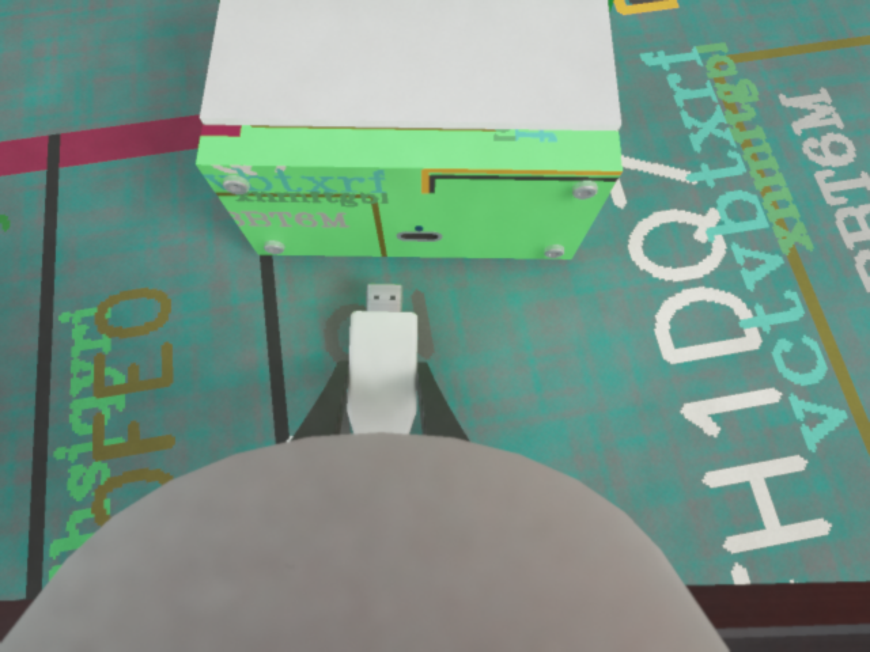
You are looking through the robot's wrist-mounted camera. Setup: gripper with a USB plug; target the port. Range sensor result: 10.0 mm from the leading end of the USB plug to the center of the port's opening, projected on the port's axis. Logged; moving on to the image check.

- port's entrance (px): [419, 236]
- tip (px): [384, 285]
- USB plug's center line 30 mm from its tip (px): [381, 416]
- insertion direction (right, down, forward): [0.01, -0.95, 0.31]
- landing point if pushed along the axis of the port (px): [386, 245]

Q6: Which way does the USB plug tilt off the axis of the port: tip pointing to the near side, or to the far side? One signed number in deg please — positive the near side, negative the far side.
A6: +7

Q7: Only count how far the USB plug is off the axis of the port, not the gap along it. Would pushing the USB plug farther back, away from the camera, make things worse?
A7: Yes

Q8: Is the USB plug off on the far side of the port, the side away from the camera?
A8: Yes

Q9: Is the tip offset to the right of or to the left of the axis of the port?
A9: left

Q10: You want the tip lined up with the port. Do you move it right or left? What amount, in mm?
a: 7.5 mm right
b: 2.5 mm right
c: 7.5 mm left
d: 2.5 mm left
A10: a

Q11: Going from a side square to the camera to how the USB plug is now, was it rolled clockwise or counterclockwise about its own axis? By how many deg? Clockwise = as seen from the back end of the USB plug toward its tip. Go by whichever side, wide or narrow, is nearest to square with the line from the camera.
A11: 0 degrees

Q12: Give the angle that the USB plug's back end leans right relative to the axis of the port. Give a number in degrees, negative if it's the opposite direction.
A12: +1

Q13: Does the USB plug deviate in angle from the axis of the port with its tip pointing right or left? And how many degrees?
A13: left, 1 degree
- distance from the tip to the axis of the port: 9.3 mm
